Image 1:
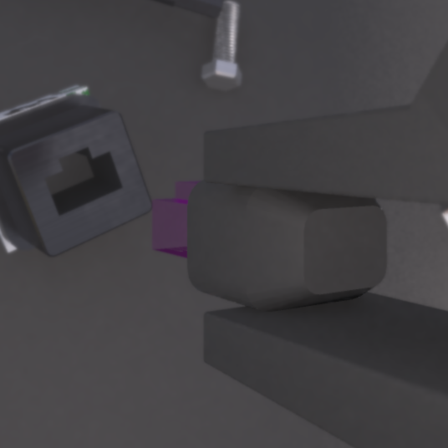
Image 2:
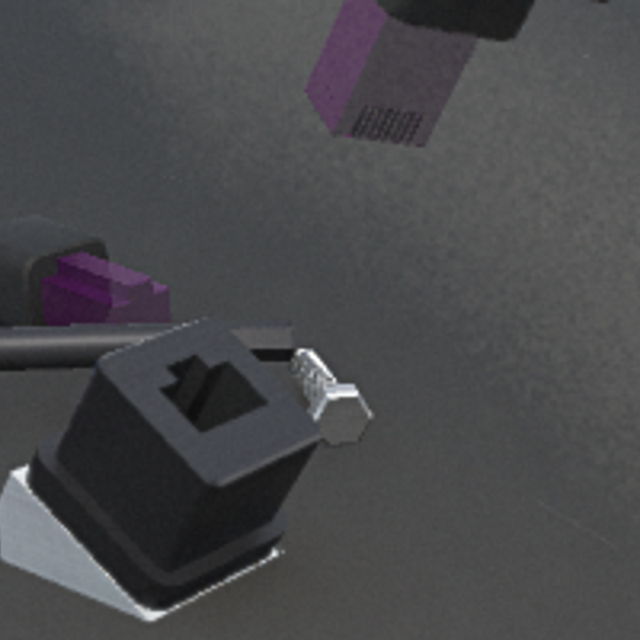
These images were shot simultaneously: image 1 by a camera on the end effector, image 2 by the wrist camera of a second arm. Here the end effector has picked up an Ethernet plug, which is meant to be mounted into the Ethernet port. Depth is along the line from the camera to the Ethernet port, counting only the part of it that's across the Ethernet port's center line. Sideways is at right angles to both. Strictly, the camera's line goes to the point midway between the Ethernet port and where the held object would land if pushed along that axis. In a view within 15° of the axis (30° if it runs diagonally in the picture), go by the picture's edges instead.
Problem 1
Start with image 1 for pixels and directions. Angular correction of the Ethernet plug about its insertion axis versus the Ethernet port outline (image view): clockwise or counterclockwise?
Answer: counterclockwise
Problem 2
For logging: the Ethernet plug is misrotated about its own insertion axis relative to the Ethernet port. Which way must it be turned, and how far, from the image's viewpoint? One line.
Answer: counterclockwise 22 degrees
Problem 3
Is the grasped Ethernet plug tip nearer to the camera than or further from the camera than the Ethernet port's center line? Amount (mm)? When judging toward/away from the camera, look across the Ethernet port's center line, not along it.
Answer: 0 mm
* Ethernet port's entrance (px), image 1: (84, 183)
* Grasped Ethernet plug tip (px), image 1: (191, 221)
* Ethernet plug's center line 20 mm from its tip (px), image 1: (271, 235)
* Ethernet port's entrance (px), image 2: (214, 396)
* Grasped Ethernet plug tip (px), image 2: (364, 121)
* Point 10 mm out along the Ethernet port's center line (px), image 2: (247, 335)
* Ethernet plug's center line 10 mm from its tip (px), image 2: (404, 35)
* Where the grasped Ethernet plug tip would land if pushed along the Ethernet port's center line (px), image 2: (218, 393)
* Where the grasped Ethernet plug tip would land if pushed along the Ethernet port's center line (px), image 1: (88, 180)
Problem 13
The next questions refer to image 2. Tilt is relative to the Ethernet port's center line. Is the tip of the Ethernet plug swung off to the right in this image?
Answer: Yes.
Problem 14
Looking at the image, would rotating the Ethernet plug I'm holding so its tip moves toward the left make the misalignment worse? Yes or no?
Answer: No
